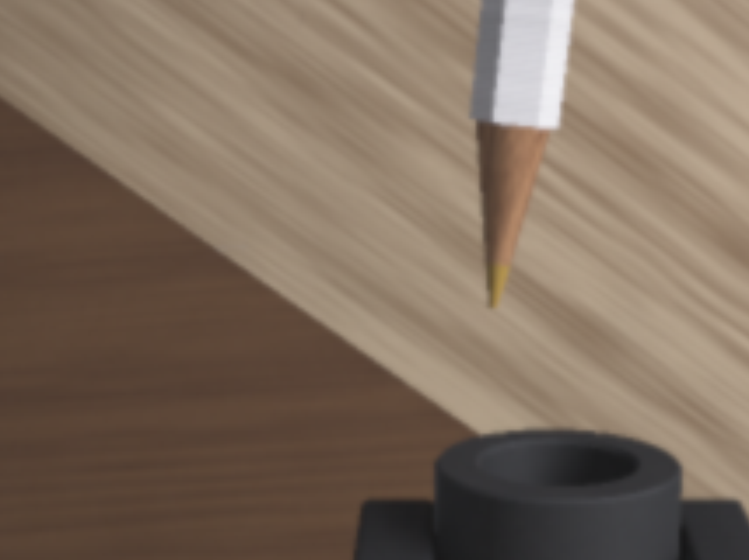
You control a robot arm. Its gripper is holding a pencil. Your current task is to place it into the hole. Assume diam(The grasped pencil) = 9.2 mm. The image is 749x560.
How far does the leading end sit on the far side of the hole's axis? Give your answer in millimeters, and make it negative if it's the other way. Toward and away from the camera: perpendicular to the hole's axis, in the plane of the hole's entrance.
1

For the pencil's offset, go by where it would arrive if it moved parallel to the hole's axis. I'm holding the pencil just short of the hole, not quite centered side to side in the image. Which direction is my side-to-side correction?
Rightward.

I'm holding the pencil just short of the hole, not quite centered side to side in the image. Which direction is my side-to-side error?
Leftward.

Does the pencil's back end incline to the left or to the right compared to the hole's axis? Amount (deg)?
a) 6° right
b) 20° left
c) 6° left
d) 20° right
a

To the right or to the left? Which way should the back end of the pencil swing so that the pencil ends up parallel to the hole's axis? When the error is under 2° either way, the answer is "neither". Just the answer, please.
Left

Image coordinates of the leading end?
(492, 307)

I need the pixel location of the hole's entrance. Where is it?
(557, 460)

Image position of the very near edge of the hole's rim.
(559, 484)

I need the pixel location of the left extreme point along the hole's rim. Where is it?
(480, 459)

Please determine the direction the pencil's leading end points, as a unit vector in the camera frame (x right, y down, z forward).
[-0.10, 0.95, 0.30]

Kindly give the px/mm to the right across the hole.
9.1

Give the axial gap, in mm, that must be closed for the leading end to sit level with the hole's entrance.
17 mm

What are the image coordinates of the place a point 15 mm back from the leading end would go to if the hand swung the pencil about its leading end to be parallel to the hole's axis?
(494, 164)

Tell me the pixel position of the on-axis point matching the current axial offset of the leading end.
(561, 310)

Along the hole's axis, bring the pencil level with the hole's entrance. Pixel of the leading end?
(491, 457)
